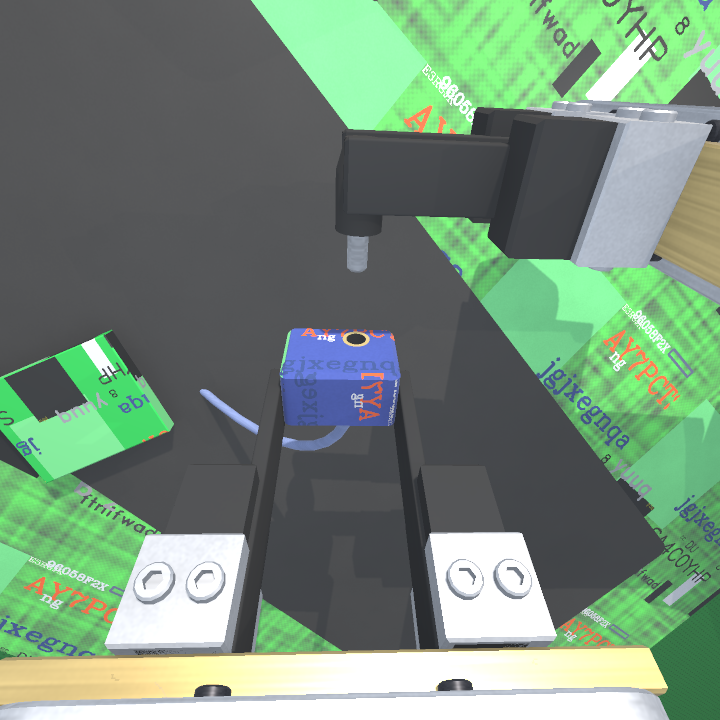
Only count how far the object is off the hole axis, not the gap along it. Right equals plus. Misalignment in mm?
-1 mm

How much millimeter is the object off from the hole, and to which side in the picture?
1 mm to the left

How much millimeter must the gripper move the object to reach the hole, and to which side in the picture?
1 mm to the right

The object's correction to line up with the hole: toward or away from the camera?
Toward

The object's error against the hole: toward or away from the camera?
Away
